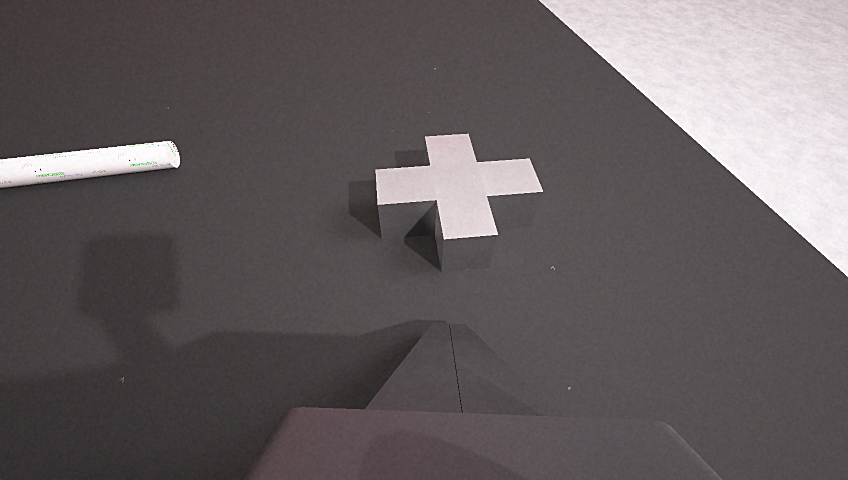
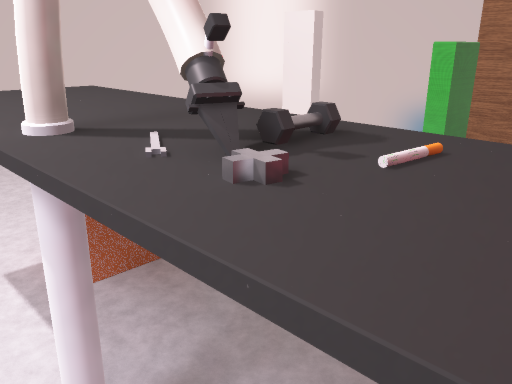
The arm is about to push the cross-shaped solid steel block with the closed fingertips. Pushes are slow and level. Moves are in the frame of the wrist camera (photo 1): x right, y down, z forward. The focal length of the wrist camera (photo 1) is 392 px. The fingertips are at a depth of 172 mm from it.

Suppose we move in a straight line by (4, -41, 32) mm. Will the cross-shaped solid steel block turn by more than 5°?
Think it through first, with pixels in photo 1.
The push goes from (448, 331) to (452, 238).
In photo 1, it goes mostly up.
The center of mass is at (455, 198). Projected to the push's height, it's at (454, 206).
The push's line passes through the center of mass.
Pushing up, through the center of mass, slides it with almost no turn.
Answer: No
